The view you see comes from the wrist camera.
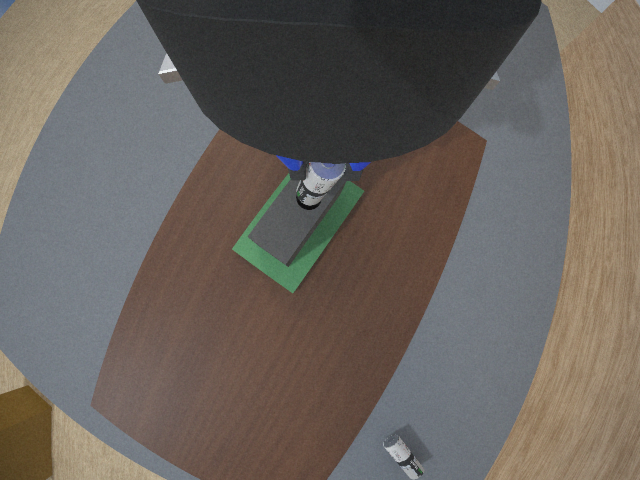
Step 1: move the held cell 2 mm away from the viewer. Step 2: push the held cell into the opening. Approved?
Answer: Not yet. Tilt the held cell's rear end 6 deg to the left and 3 deg away from the viewer, pivoting on its leading end. Then make that move, and guide it straight in.
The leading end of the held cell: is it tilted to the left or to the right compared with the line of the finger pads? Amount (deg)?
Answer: 10 deg left
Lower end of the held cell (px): [309, 192]
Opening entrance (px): [309, 197]
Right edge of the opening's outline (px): [321, 199]
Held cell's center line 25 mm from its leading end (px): [314, 183]
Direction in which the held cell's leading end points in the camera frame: [-0.17, 0.07, 0.98]
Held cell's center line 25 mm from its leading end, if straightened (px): [311, 181]
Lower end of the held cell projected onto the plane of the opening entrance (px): [309, 199]
